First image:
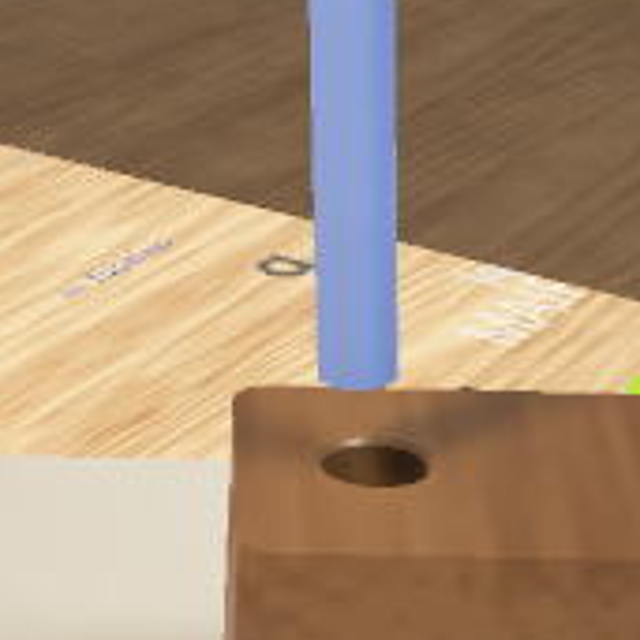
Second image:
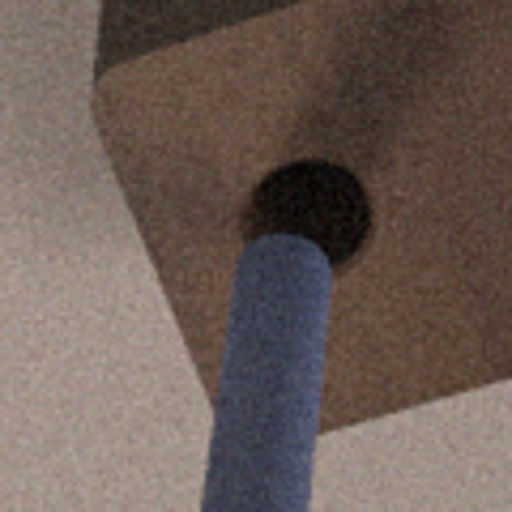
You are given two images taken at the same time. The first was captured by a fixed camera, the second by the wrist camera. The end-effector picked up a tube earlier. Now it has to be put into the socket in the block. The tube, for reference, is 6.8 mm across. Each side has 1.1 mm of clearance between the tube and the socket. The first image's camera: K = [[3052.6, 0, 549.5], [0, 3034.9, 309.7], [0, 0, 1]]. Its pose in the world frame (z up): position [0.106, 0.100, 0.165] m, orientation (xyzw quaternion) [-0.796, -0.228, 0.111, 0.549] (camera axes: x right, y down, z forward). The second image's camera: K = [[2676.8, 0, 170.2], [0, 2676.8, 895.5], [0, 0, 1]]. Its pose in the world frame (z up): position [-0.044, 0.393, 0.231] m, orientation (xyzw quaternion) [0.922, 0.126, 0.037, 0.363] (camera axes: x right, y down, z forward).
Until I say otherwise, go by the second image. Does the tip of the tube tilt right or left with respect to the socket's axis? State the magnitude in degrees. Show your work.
Tip at [282, 277]
20 mm back along its center line: [263, 434]
If it were straight, that would be at [284, 435]
The difference has a component of 21.0 px left
At about 15.5 px/mm, that's 21.0 / 15.5 = 1.4 mm
Its tail end leans asin(1.4 / 20) = 4° that way, so its tip points right
=> Right, 4°
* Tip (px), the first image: [358, 374]
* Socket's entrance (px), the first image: [375, 462]
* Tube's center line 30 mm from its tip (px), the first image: [352, 30]
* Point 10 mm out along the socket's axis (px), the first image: [381, 353]
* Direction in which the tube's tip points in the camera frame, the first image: [-0.01, 0.93, 0.36]
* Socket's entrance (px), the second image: [308, 220]
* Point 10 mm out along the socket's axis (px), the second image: [310, 292]
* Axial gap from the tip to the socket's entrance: 7.8 mm
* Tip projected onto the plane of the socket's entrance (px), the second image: [282, 221]
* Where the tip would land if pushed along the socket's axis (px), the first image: [353, 458]
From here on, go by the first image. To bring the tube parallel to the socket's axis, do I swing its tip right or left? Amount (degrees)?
Left, 4°
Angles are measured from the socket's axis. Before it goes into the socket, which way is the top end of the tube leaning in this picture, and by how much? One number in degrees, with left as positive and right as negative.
4°
